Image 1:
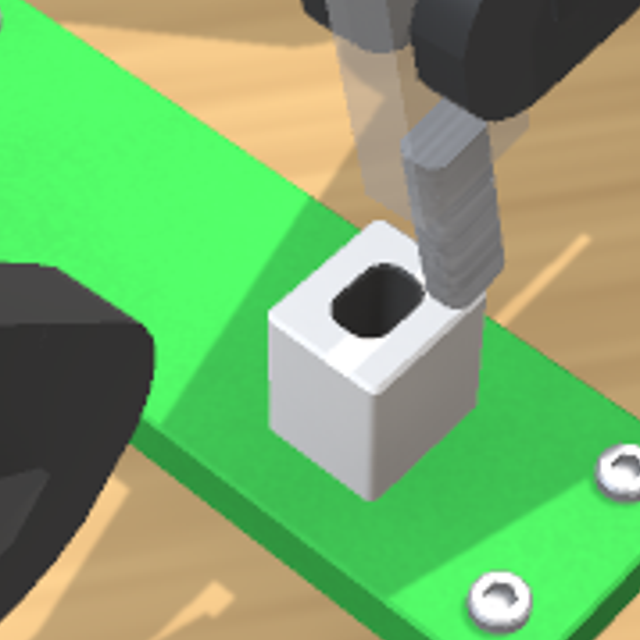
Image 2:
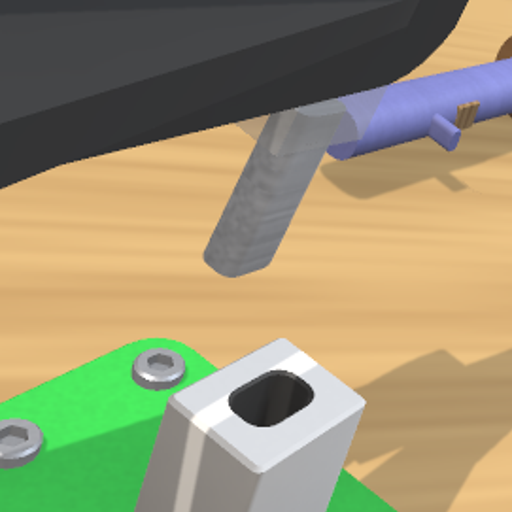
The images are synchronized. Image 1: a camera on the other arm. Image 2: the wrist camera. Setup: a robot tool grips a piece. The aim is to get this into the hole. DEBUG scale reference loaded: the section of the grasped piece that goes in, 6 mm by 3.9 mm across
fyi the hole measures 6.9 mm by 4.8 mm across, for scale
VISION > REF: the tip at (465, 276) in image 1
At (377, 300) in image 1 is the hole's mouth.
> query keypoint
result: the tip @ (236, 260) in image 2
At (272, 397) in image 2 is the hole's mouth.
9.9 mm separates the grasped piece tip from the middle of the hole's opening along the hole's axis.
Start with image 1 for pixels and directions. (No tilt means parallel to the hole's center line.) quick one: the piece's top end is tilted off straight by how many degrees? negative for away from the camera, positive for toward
+5°
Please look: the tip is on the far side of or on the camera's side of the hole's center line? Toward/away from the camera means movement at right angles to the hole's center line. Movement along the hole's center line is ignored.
camera's side
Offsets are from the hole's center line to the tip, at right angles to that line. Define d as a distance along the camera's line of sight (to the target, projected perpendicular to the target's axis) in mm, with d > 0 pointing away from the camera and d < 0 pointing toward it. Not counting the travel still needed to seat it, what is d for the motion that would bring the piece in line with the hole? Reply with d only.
5
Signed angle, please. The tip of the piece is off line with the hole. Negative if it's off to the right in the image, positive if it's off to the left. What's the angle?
-7°
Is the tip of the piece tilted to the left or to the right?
The tip is tilted to the right.
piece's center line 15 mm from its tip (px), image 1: (446, 150)
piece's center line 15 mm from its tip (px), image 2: (304, 120)
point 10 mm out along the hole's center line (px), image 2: (301, 309)
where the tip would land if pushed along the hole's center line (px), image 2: (209, 347)
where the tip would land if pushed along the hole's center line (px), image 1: (459, 358)
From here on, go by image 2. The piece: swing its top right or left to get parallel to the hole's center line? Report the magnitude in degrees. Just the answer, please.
left, 7 degrees
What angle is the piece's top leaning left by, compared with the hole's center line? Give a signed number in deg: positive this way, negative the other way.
-7
